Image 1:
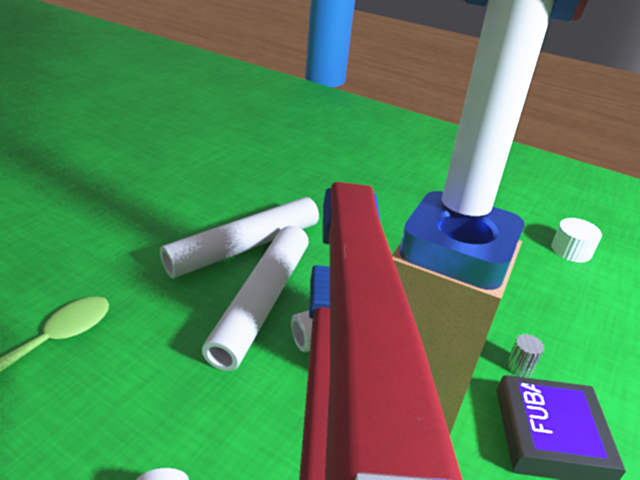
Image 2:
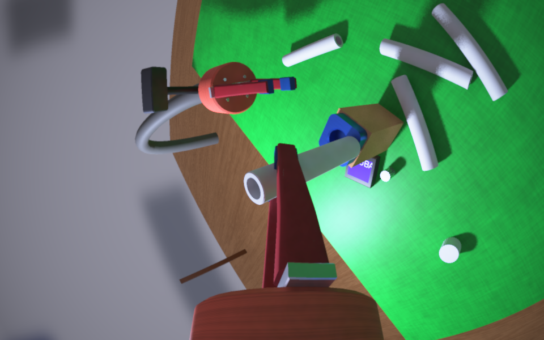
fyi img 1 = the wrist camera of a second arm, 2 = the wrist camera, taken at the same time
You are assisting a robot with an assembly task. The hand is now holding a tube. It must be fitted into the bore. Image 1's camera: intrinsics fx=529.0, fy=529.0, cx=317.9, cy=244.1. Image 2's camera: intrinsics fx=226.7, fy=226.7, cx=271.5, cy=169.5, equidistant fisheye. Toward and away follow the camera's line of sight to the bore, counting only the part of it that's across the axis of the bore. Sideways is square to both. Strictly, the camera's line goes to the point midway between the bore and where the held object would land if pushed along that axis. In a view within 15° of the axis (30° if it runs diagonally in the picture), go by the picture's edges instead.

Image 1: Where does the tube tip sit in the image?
[466, 202]
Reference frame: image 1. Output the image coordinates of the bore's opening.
[467, 226]
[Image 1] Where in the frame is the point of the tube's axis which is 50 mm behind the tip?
[494, 100]
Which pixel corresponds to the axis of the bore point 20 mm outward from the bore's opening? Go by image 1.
[478, 187]
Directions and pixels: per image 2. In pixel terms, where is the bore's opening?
[336, 140]
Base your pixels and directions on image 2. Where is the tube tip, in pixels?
[350, 147]
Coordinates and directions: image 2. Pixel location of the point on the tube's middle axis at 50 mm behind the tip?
[321, 159]
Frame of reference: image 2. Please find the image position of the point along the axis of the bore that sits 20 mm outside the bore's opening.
[325, 144]
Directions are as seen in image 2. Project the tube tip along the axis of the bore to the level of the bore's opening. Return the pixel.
[351, 147]
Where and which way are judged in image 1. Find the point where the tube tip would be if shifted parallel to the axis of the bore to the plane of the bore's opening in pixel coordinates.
[465, 204]
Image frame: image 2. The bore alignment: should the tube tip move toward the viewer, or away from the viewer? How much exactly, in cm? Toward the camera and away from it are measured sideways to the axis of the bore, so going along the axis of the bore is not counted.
away, 1.52 cm
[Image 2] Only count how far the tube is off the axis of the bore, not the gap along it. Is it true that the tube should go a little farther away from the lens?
Yes
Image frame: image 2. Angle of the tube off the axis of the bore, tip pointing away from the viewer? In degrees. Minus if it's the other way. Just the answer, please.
2
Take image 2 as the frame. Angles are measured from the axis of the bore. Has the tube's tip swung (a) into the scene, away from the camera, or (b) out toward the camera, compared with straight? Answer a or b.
a
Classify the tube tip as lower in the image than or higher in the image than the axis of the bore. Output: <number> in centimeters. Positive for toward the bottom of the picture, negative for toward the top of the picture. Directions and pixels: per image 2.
1.14
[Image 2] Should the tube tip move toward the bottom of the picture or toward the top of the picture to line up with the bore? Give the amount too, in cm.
up, 1.14 cm
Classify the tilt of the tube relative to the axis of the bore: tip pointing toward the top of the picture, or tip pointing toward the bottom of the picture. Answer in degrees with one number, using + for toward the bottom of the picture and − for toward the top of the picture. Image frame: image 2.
-1
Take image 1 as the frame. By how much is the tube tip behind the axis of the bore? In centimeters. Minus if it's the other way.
1.88
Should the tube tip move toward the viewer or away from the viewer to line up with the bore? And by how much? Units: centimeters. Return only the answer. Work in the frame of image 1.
toward, 1.88 cm
